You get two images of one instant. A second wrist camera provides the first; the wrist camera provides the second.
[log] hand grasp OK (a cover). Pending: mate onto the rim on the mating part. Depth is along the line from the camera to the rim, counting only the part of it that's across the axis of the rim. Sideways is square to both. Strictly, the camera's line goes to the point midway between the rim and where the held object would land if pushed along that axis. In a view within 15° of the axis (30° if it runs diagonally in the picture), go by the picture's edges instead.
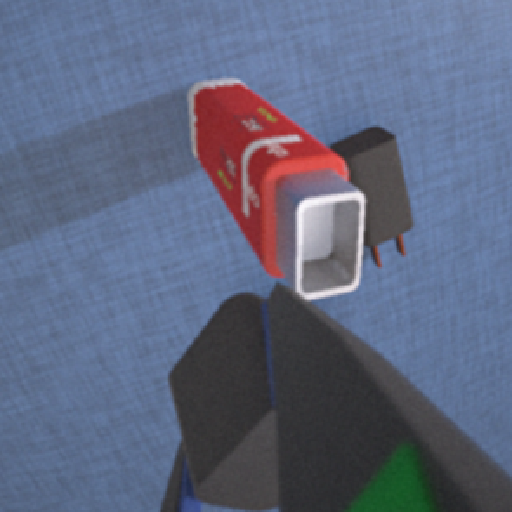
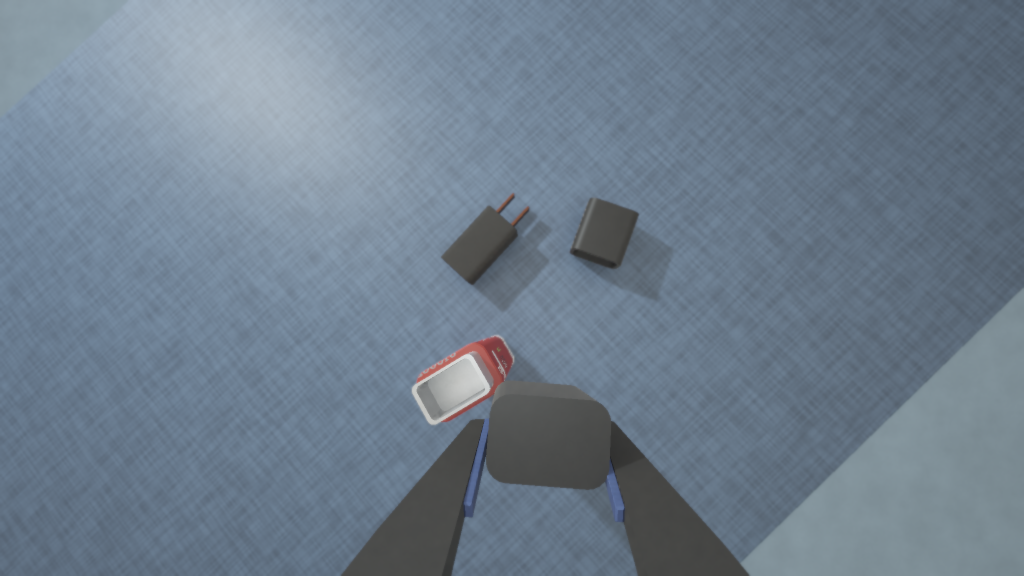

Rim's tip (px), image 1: (330, 247)
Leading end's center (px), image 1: (234, 351)
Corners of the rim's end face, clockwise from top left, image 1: (298, 200), (365, 190), (358, 289), (296, 301)
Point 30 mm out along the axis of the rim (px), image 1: (393, 322)
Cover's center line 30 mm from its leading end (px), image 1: (273, 451)
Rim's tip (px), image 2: (450, 389)
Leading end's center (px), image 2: (538, 415)
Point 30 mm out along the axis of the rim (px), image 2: (426, 408)
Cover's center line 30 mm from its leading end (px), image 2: (547, 438)
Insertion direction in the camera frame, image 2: [0.06, 0.08, 0.99]
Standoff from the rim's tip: 1 mm
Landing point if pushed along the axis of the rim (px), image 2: (538, 414)
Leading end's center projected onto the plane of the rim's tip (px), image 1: (233, 347)
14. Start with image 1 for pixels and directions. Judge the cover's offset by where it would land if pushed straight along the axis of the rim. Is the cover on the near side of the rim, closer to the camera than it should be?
No
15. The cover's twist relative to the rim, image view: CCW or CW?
CW
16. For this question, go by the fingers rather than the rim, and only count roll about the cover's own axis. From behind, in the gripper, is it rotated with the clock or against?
with
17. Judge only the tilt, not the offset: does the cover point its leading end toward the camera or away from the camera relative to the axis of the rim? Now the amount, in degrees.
Toward, 4°
